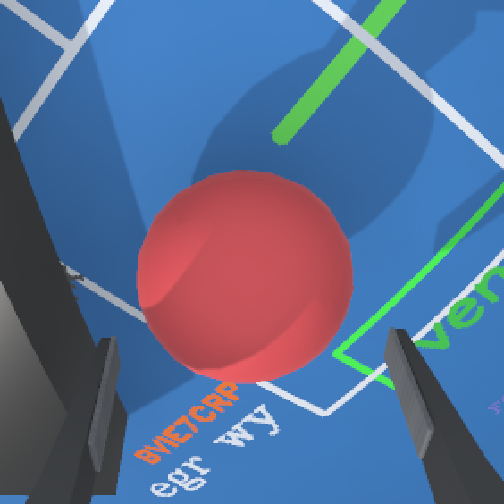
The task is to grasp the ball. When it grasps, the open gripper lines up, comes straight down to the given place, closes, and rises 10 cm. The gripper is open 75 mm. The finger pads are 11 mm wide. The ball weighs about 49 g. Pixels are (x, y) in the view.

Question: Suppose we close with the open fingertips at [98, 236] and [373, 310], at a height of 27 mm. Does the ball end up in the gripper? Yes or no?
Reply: Yes
